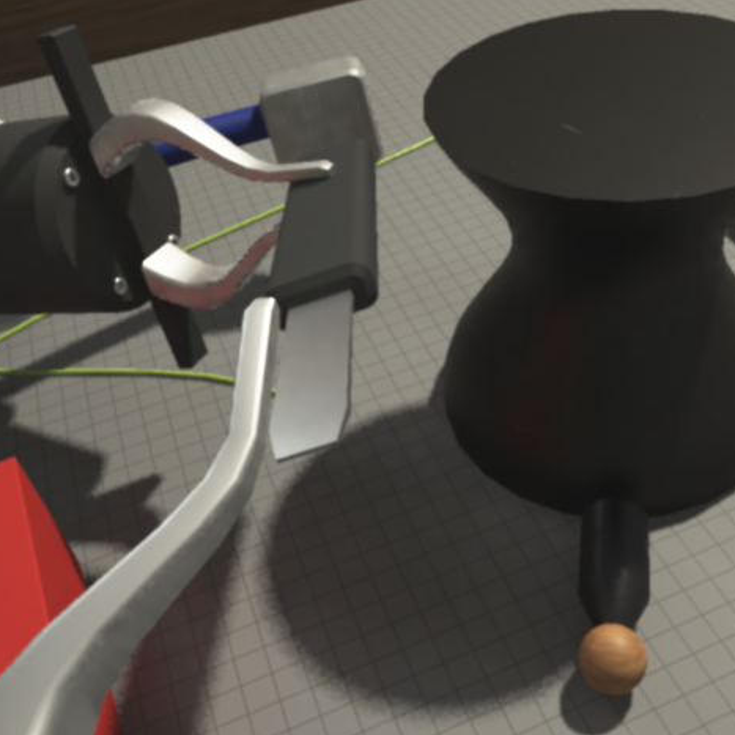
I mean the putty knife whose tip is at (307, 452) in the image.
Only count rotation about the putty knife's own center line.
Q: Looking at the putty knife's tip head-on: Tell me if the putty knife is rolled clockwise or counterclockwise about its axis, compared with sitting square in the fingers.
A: counterclockwise
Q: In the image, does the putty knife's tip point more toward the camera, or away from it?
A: toward
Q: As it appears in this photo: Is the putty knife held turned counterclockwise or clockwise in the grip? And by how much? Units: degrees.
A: counterclockwise, 6.0°
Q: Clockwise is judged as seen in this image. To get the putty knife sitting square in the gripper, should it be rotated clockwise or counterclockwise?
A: clockwise
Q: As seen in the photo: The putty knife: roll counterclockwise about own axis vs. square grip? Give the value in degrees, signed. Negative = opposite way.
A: +6.0
